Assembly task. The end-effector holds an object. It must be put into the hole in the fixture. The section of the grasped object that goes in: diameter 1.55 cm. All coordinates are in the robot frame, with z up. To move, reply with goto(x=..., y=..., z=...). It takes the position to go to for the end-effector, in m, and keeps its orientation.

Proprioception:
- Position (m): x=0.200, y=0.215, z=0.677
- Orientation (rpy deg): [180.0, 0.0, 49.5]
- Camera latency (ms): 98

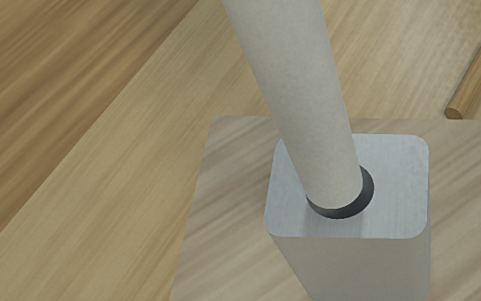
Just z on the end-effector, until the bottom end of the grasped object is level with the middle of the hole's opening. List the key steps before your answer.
Now at x=0.200, y=0.215, z=0.677
Move by x=0.000, y=0.000, z=-0.003
x: 0.200 + 0.000 = 0.200
y: 0.215 + 0.000 = 0.215
z: 0.677 - 0.003 = 0.674
Final answer: goto(x=0.200, y=0.215, z=0.674)

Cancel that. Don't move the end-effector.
goto(x=0.200, y=0.215, z=0.677)
